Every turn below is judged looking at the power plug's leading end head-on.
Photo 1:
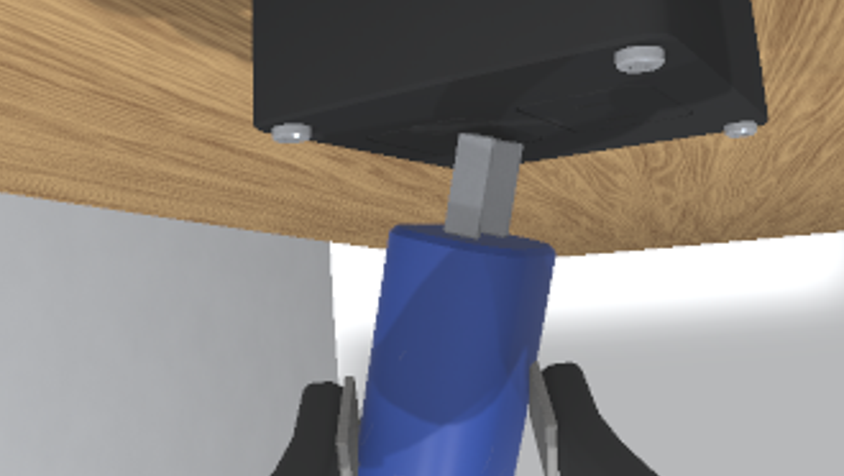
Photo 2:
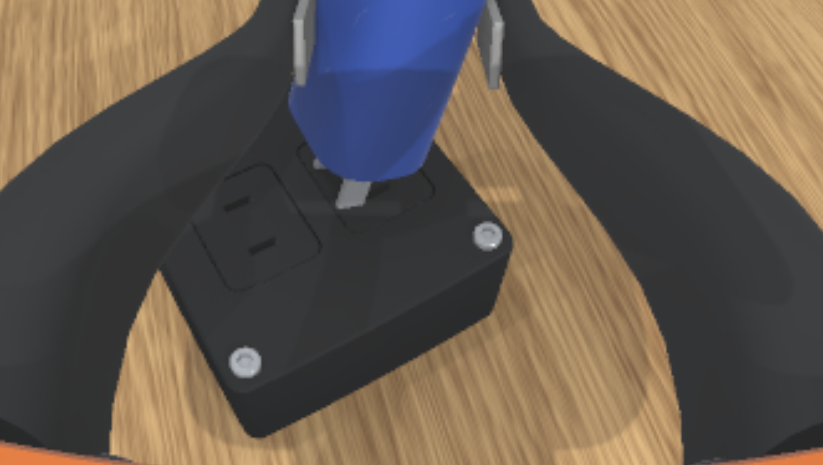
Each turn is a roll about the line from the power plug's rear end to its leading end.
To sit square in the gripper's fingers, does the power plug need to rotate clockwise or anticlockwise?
Anticlockwise
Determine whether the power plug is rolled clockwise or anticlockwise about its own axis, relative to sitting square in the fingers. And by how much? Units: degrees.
Clockwise, 28 degrees
